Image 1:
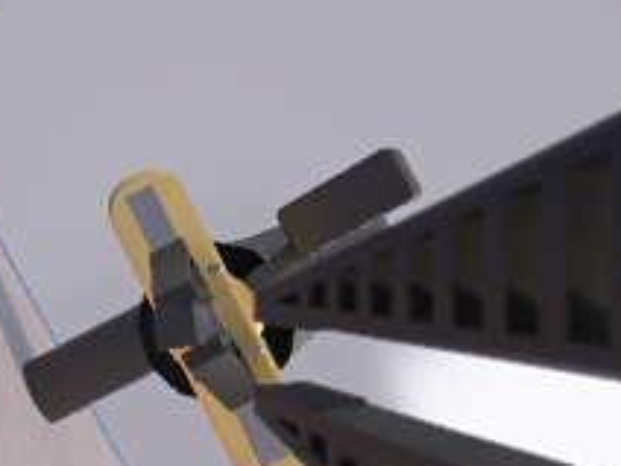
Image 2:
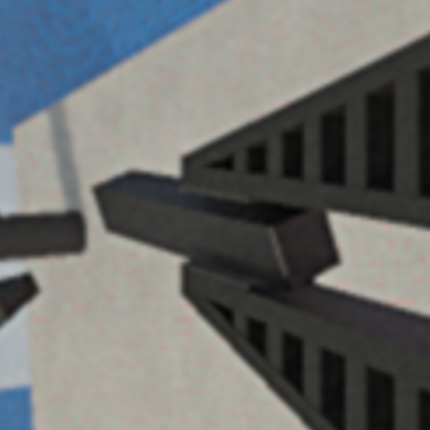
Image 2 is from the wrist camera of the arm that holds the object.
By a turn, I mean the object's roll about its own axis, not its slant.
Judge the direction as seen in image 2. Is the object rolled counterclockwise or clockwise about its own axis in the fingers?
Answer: counterclockwise
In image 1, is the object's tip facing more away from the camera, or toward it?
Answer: toward
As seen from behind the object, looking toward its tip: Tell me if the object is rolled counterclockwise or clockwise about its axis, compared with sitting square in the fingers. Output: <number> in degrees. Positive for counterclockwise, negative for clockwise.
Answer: 20
